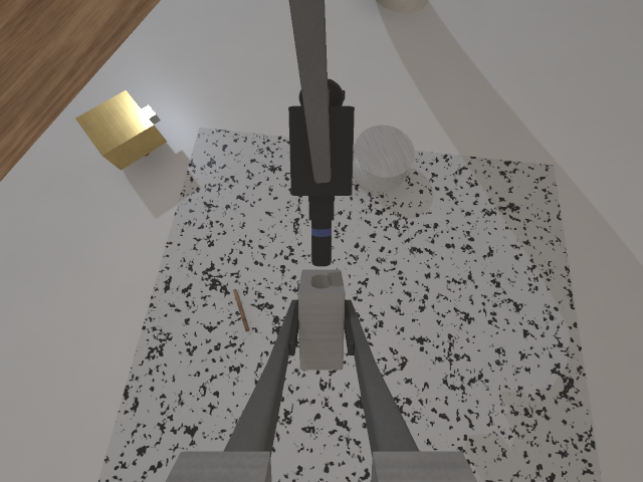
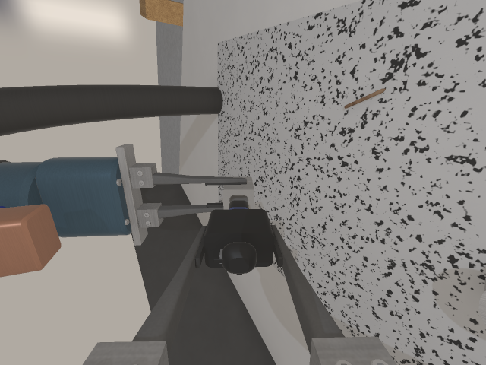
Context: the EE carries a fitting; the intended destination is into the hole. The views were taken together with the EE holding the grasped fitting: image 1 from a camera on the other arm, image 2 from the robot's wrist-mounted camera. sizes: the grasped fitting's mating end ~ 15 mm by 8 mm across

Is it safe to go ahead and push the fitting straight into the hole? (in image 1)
Yes. It's lined up and straight, so push it straight in.

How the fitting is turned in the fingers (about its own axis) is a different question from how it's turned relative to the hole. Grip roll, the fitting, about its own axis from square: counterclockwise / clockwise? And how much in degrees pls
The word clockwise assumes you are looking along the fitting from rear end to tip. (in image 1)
0°

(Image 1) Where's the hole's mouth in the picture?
(321,280)

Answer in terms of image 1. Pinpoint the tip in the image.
(321,260)

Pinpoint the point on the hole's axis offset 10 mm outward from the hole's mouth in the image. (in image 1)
(321,258)

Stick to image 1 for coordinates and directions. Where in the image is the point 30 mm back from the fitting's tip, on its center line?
(321,188)

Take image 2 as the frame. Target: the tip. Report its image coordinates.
(238,204)

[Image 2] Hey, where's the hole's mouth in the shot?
(238,200)

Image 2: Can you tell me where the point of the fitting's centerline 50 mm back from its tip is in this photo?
(239,243)

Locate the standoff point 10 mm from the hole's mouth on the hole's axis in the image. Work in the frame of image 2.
(238,205)

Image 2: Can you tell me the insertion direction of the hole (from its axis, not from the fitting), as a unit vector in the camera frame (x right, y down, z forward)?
[-0.02, -0.32, 0.95]

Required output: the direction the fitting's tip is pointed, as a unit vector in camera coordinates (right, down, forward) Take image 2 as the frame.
[-0.02, -0.32, 0.95]

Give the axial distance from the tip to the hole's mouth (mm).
9.1 mm

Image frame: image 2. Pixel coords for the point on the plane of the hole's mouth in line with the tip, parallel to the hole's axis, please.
(238,200)

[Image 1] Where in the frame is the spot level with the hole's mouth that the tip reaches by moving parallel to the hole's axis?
(321,280)
